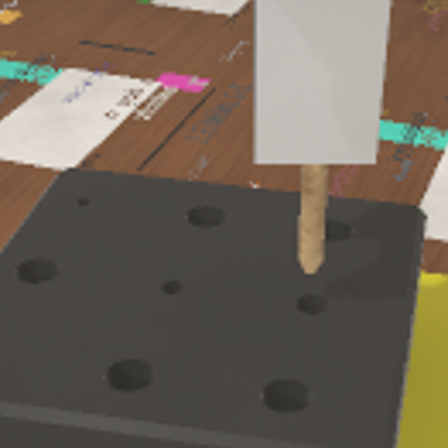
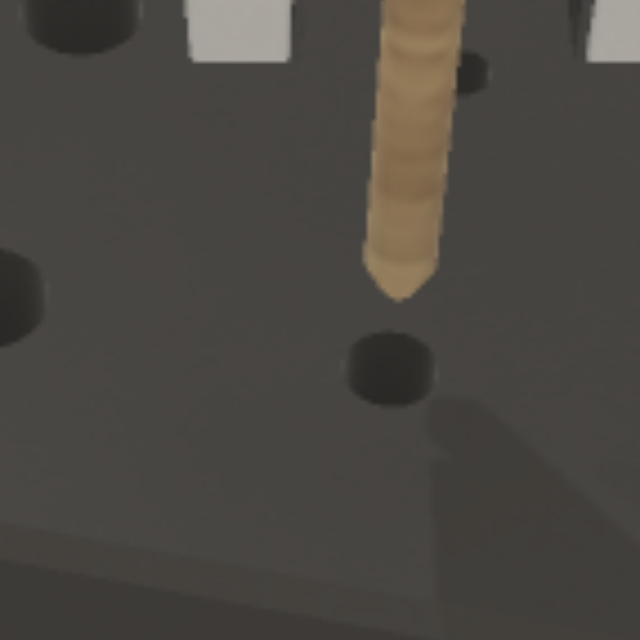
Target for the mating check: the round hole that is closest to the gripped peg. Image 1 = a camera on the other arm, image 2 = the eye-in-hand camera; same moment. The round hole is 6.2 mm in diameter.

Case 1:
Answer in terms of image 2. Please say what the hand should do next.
It's lined up and straight, so guide it straight in.
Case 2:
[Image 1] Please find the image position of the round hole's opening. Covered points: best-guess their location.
[311, 304]
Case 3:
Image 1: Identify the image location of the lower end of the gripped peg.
[310, 270]
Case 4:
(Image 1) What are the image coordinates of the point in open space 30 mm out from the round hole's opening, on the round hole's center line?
[318, 160]
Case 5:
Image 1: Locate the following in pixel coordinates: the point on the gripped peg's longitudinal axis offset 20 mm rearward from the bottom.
[314, 174]
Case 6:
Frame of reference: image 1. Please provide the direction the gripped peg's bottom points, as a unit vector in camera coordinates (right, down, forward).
[-0.03, 0.80, 0.60]
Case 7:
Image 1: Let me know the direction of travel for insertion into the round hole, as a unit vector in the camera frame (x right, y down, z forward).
[-0.02, 0.80, 0.60]
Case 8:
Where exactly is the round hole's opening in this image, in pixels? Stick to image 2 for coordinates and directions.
[390, 369]
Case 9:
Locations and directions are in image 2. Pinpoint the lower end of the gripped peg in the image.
[398, 287]
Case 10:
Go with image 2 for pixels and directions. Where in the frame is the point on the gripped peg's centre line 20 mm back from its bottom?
[418, 60]
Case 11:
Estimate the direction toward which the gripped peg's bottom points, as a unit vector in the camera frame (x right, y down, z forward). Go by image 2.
[0.00, 0.56, 0.83]
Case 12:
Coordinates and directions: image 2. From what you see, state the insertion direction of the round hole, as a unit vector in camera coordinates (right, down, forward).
[0.00, 0.56, 0.83]
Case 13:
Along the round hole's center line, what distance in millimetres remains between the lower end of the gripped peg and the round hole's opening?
7.5 mm
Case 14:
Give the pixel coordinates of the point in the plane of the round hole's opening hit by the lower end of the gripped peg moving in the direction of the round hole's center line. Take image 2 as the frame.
[390, 362]
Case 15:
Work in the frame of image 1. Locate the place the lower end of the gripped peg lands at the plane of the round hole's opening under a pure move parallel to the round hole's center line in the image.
[308, 304]
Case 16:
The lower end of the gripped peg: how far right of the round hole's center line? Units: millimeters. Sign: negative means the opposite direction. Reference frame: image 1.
-0.6
